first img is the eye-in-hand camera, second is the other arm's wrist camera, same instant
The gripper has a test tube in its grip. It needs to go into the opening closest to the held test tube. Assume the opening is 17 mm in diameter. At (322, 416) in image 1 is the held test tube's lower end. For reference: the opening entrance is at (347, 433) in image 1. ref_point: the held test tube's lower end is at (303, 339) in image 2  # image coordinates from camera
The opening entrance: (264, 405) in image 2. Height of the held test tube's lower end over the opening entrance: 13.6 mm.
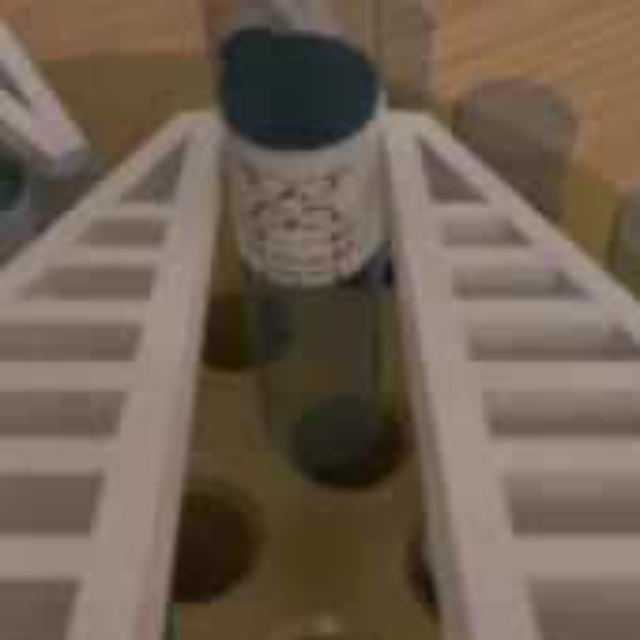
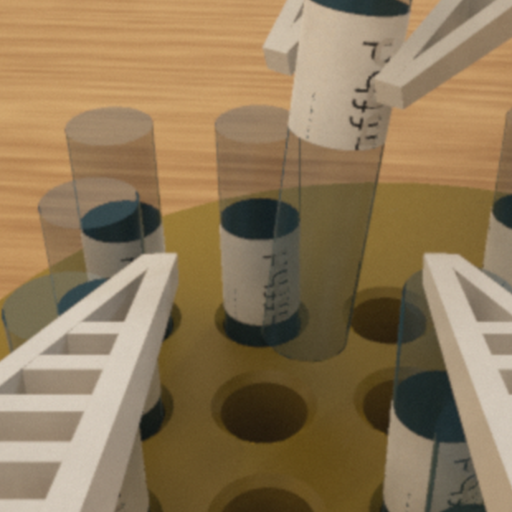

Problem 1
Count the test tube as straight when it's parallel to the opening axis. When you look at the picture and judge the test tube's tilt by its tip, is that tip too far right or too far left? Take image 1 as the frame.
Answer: The tip is too far right.

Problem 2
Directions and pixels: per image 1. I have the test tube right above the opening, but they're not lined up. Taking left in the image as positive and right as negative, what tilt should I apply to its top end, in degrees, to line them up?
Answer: -2°

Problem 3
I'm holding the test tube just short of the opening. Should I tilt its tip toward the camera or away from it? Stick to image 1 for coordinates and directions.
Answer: Toward the camera.

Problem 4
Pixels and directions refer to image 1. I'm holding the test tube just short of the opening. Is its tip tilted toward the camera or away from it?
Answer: Away from the camera.

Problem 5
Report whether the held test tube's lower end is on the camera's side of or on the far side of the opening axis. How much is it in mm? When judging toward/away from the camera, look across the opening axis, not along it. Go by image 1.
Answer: camera's side, 7.5 mm

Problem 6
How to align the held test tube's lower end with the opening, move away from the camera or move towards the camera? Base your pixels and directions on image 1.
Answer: away

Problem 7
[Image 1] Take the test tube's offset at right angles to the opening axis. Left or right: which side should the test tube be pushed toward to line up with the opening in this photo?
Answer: right
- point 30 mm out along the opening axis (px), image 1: (353, 293)
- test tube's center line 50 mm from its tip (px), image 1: (304, 175)
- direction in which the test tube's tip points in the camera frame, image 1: [0.05, 0.66, 0.75]
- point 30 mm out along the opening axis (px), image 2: (261, 278)
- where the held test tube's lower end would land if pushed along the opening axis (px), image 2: (303, 392)
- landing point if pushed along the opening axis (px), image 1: (321, 476)

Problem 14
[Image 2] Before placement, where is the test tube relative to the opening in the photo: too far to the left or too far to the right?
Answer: It's too far to the right.

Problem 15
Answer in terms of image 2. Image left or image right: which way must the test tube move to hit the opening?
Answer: Image left
